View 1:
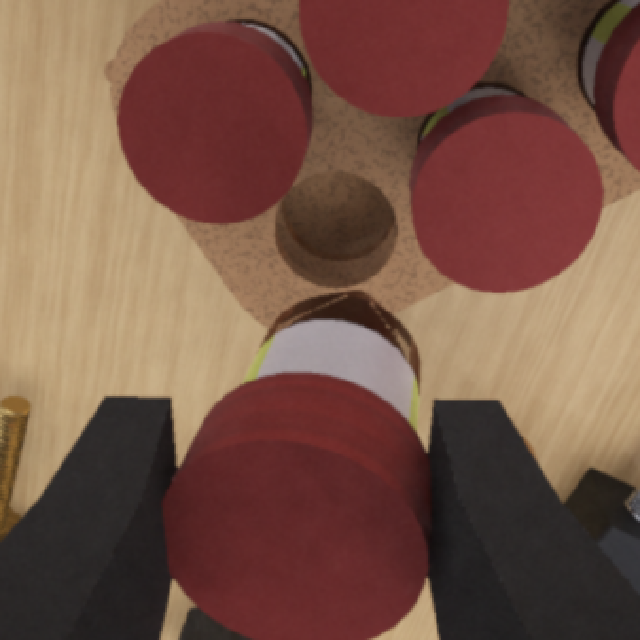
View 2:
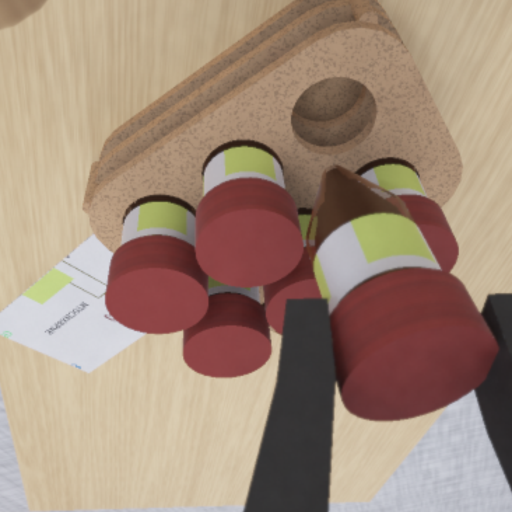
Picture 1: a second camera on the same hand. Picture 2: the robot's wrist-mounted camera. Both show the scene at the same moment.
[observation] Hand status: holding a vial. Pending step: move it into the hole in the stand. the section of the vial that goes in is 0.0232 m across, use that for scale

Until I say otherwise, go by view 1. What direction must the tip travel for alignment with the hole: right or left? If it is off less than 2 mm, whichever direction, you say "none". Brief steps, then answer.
Tip at (356, 305), hole at (335, 231)
Gap along the axis ≈ 28.5 mm
Pushed straight in, it lands at (360, 242)
Its miss has a component of 26.4 px right
Scale that way ≈ 5.08 px/mm
Offset = 26.4 / 5.08 = 5.2 mm
Answer: left
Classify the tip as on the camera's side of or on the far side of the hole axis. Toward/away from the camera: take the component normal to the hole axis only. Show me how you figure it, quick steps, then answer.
View 1: tip at (356, 305), hole at (335, 231)
View 2: tip at (333, 174), hole at (334, 118)
Let g be the gap along the axis, d the offset away from view 1's camera, and s the offset to the right in view 1
s ≈ 5.2 mm
In view 1 it looks 11.4 mm out along the axis: 0.35 g + 0.93 d - 0.04 s = 11.4
In view 2 it looks 12.4 mm out along the axis: 0.54 g - 0.78 d - 0.32 s = 12.4
Solving: g = 28.6 mm, d = 1.7 mm
Answer: far side
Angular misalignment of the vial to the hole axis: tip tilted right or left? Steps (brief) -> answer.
Tip at (356, 305)
50 mm back along its center line: (304, 500)
If it were straight, that would be at (343, 503)
The difference has a component of 39.5 px left
At about 9.1 px/mm, that's 39.5 / 9.1 = 4.3 mm
Its rear end leans asin(4.3 / 50) = 5° that way, so its tip points right
Answer: right
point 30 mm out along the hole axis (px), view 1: (325, 296)
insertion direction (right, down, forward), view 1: [0.08, -0.47, 0.88]
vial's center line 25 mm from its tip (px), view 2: (363, 245)
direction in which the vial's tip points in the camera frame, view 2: [-0.21, -0.71, 0.67]
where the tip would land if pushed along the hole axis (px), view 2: (316, 112)
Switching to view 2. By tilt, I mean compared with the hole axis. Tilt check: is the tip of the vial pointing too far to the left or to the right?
left
